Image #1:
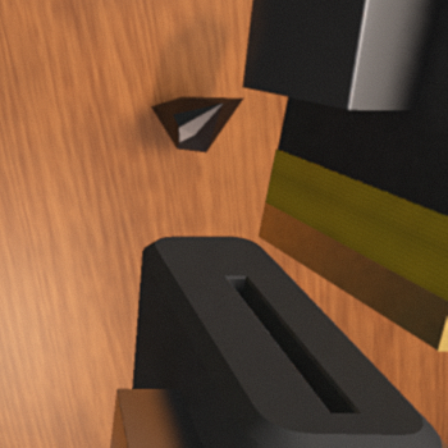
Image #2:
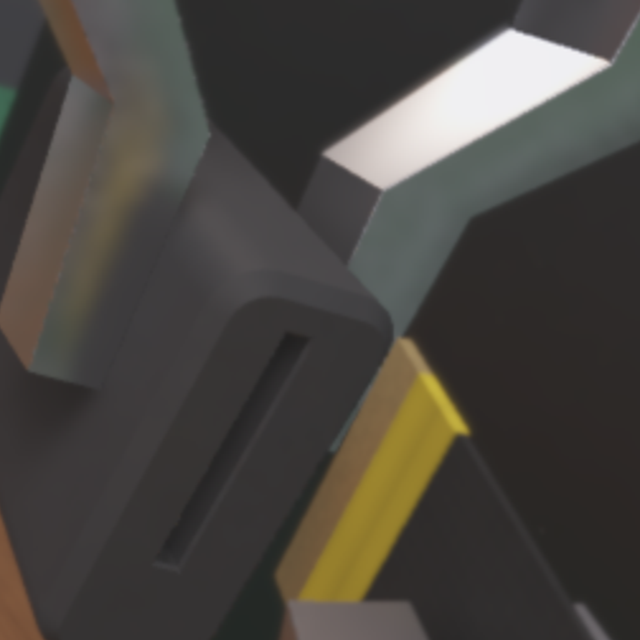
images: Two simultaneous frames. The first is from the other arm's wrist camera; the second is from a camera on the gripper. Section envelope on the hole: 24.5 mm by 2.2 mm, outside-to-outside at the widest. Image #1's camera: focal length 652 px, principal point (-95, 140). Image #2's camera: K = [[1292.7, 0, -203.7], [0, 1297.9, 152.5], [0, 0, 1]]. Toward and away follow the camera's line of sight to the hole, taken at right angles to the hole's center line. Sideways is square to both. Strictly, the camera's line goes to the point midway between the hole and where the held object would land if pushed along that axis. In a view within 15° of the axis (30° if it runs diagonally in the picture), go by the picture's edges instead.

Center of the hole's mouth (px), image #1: (281, 333)
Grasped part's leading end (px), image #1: (336, 283)
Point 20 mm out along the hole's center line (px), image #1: (307, 162)
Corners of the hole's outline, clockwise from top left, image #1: (227, 276), (245, 276), (356, 411), (331, 410)
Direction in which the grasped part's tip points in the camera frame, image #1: [-0.06, 0.97, 0.23]
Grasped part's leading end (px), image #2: (338, 464)
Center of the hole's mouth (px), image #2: (230, 456)
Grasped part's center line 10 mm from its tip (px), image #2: (386, 564)
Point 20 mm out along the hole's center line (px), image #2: (338, 635)
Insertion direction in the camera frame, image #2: [-0.08, -0.42, 0.91]
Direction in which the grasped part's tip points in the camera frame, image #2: [0.05, -0.46, 0.89]
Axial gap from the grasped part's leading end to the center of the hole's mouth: 11.0 mm
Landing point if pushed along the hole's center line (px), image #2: (277, 379)
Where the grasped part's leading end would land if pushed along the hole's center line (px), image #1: (318, 381)
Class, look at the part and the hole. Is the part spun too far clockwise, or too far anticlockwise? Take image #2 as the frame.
anticlockwise
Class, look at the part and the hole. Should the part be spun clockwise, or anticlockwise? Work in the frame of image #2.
clockwise
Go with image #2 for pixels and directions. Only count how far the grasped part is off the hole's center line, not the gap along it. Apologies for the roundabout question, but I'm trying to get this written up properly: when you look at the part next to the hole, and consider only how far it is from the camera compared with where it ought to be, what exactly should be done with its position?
Move it farther from the camera
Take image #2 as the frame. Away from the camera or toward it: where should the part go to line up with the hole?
Away from it
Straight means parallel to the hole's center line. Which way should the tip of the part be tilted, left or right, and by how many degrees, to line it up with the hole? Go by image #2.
Left, 7.6 degrees
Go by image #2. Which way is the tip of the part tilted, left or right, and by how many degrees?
Right, 7.6 degrees
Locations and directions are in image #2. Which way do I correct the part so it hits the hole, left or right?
left
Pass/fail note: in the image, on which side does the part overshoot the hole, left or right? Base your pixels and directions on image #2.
Right
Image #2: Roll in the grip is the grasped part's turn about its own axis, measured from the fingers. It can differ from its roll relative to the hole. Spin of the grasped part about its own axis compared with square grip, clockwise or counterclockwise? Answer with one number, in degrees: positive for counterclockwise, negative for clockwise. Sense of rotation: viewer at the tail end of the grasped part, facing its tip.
-13.5
